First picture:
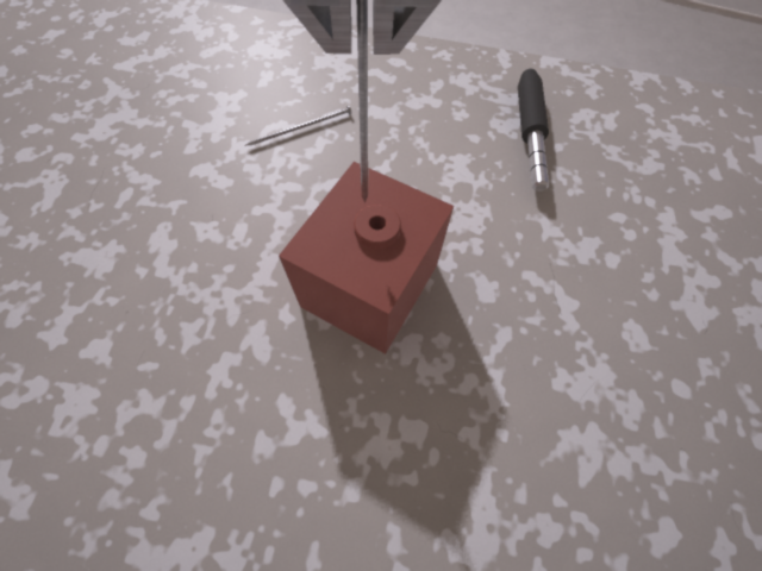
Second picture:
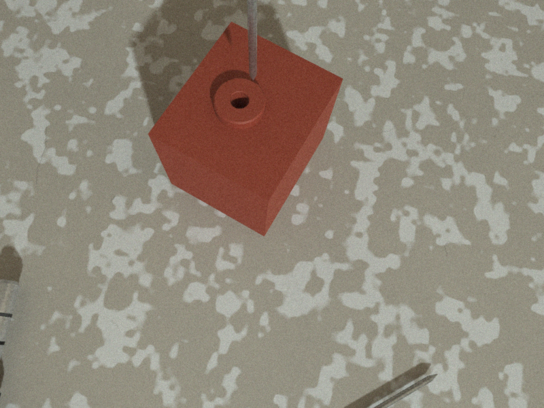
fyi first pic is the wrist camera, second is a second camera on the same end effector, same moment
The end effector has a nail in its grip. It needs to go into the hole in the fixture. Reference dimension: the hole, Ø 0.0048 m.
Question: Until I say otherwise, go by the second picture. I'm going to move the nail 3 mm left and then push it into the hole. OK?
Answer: Not yet. Tilt the nail's tail end 2° farther from the camera, pivoting on its leading end. Then make that move, and push it straight in.

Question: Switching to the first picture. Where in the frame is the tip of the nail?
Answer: (364, 202)

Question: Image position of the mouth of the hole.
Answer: (377, 222)

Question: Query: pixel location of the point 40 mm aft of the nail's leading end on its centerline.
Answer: (362, 48)

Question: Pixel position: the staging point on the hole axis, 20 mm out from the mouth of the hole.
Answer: (378, 173)

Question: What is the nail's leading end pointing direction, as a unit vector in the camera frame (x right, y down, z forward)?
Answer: [-0.03, 0.48, 0.88]

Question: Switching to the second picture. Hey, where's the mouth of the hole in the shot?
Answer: (239, 99)

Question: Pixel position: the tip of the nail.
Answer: (253, 79)

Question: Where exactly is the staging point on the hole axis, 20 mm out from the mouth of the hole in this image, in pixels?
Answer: (237, 50)

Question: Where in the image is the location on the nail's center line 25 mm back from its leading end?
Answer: (252, 6)

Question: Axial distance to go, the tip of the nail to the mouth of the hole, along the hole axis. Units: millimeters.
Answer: 9 mm

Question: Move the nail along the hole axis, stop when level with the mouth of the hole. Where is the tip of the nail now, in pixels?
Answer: (252, 100)

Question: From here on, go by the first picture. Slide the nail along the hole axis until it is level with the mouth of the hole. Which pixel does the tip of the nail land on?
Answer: (365, 222)

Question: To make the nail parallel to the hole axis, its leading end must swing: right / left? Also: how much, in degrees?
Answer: right, 1°

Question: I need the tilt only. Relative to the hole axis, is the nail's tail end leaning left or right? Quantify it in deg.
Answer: right, 1°
